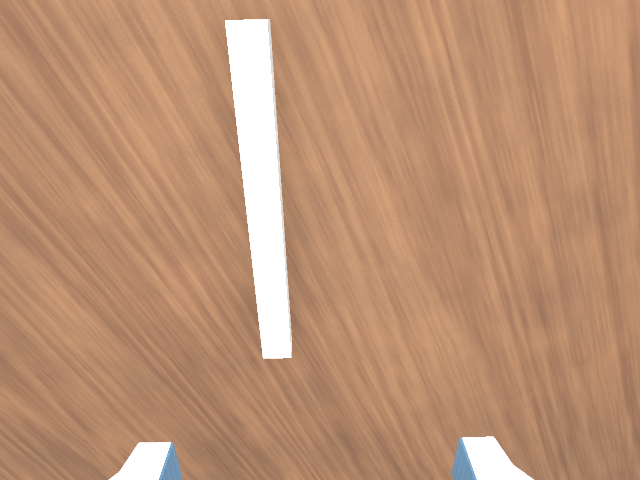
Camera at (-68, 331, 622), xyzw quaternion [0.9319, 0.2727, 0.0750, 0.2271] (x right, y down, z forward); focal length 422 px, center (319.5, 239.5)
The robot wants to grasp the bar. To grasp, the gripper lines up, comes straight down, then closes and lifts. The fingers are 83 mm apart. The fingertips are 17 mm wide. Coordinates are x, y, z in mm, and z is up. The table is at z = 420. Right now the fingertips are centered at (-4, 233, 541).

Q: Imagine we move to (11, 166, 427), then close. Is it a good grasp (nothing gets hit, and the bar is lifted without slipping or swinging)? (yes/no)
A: yes

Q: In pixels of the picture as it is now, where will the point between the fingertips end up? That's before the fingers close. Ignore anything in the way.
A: (277, 355)

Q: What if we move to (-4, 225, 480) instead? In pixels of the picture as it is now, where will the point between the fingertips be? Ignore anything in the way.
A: (306, 338)

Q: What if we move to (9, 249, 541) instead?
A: (386, 443)

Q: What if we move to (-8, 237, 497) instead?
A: (314, 344)

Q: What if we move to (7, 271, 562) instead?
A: (448, 472)

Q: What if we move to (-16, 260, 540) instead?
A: (334, 386)
